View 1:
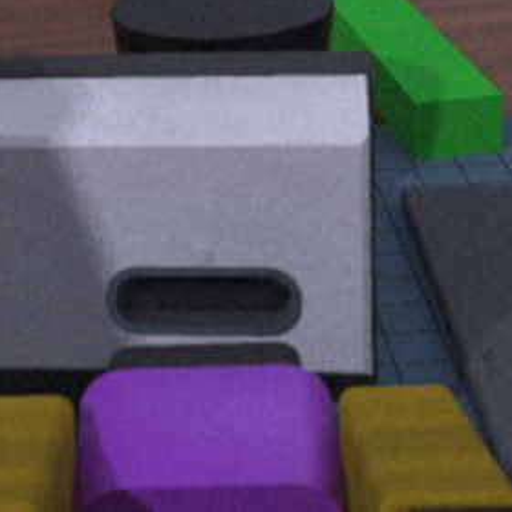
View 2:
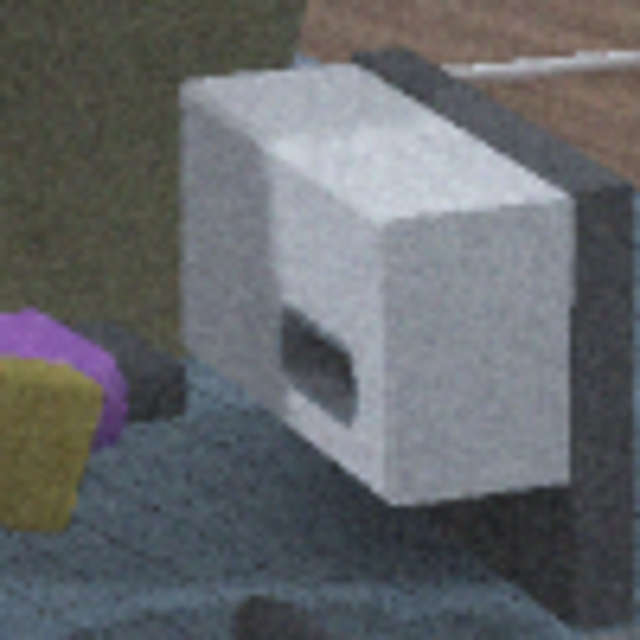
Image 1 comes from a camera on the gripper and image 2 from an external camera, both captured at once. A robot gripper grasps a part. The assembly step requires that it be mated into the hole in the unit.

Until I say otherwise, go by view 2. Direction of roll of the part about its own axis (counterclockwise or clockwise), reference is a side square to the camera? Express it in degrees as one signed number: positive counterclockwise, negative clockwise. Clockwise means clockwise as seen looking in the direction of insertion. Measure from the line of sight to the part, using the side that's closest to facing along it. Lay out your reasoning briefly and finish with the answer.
Across its leading end, its midline runs from (146, 395) to (146, 338)
Square to the camera, that would run from (151, 396) to (142, 337)
So it's rolled about 19° clockwise
Final answer: -19
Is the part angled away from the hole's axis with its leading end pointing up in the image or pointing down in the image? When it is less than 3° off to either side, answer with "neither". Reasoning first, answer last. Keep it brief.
Leading end at (146, 367)
10 mm back along its center line: (51, 381)
If it were straight, that would be at (47, 379)
The difference has a component of 2.7 px down in the image
At about 9.96 px/mm, that's 2.7 / 9.96 = 0.3 mm
Its rear end leans asin(0.3 / 10) = 2° that way, so its leading end points up in the image
Final answer: neither
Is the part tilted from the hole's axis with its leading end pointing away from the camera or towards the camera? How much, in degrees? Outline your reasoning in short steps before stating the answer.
If it were straight, the part would be seen about 72° from end-on
It's seen about 66° from end-on
Its rear end leans 72 - 66 = 6° towards the camera, so its leading end points away from the camera
Final answer: 6° away
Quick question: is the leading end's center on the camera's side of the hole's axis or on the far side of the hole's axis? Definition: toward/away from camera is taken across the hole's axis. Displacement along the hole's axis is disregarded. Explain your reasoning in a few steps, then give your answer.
View 2: leading end at (146, 367), hole at (318, 364)
View 1: leading end at (204, 367), hole at (203, 301)
Let g be the gap along the axis, d the offset away from view 2's camera, and s the offset downward in view 2
s ≈ -2.0 mm
In view 2 it looks 16.6 mm out along the axis: 0.94 g + 0.33 d = 16.6
In view 1 it looks 1.3 mm across the axis (right is positive): -0.87 d + 0.49 s = 1.3
Solving: g = 18.6 mm, d = -2.6 mm
Final answer: Camera's side
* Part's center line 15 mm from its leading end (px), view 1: (207, 454)
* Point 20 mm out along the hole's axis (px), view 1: (185, 399)
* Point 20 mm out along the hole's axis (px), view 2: (125, 389)
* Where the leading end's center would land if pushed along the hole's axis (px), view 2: (324, 344)
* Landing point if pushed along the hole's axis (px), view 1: (218, 280)
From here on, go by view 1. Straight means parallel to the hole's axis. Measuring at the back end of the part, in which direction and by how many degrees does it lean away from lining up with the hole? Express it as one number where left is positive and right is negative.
-6°
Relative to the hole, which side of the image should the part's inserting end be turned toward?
Right
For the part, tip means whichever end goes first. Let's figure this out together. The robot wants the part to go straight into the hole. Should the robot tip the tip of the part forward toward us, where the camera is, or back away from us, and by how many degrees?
Forward toward us, 2 degrees.
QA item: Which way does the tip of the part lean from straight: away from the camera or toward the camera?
The tip leans 2° away from the camera.
